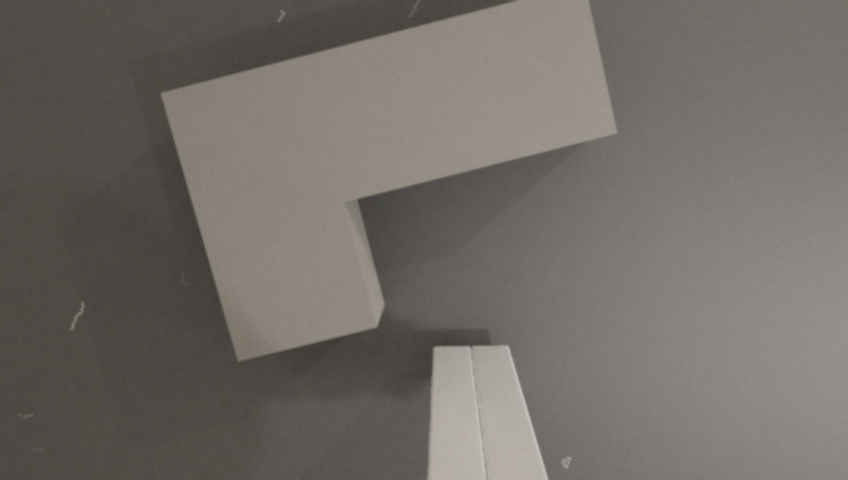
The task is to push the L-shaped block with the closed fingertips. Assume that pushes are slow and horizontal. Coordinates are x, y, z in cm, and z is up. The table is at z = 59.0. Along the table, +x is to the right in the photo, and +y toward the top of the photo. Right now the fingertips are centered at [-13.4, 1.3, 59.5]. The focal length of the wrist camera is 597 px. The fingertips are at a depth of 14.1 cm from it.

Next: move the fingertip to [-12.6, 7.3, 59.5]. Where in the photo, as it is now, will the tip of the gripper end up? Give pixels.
[510, 109]

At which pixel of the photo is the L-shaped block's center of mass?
[370, 156]

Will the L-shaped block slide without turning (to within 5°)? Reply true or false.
false
